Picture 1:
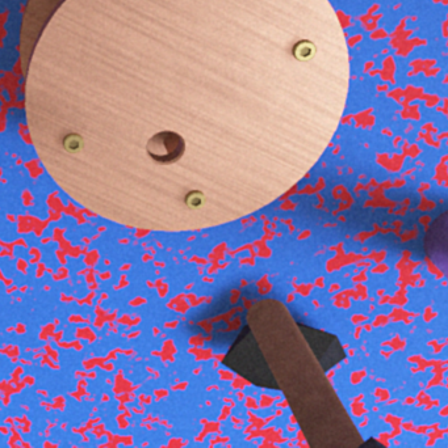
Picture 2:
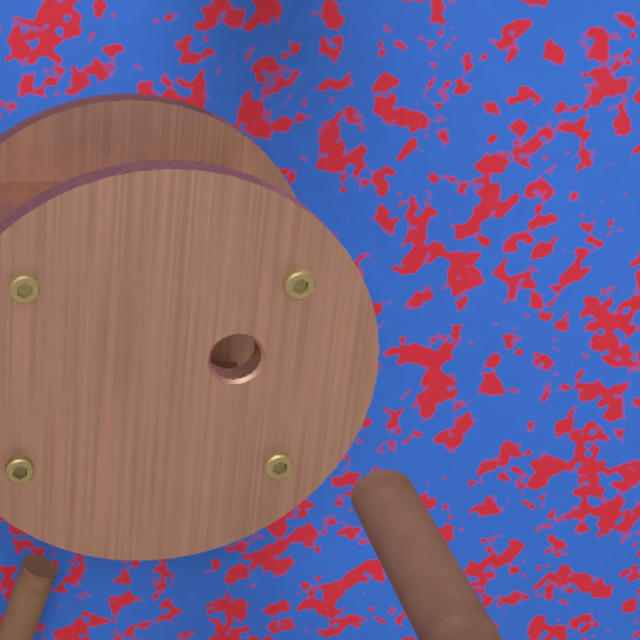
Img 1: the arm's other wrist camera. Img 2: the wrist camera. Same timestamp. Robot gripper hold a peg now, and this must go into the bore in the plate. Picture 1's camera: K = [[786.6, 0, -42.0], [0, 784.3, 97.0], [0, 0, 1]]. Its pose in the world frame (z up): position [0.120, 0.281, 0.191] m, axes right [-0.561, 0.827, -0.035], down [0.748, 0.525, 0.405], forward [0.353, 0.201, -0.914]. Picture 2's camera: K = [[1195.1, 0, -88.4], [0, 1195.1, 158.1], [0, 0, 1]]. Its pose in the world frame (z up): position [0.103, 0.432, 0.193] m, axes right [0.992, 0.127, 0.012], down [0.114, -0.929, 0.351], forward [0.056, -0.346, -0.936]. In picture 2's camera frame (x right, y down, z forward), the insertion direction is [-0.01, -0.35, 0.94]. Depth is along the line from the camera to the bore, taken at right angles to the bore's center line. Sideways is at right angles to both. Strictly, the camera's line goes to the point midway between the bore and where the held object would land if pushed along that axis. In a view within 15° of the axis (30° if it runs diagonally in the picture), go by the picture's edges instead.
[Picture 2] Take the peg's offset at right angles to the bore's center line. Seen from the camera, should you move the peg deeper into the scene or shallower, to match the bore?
Deeper
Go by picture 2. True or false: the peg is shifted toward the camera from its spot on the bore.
True
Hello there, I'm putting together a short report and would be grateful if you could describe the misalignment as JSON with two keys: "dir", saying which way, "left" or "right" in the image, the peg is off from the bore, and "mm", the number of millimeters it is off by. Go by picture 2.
{"dir": "right", "mm": 6.9}
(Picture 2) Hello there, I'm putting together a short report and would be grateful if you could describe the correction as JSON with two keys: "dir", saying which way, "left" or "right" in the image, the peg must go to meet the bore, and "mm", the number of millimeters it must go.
{"dir": "left", "mm": 6.9}
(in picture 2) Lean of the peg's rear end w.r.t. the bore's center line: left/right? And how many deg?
left, 2 degrees
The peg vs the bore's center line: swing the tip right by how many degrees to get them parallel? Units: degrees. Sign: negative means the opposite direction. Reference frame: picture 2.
-2
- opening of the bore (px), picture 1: (165, 148)
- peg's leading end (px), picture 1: (267, 315)
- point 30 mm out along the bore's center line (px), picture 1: (202, 230)
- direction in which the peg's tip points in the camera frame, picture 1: [0.03, -0.36, 0.93]
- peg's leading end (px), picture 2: (382, 495)
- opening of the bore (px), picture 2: (236, 359)
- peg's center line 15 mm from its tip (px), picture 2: (437, 598)
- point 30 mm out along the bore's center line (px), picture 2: (305, 490)
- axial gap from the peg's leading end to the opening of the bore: 43.9 mm
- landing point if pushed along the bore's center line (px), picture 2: (260, 298)
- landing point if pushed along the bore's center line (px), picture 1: (198, 175)
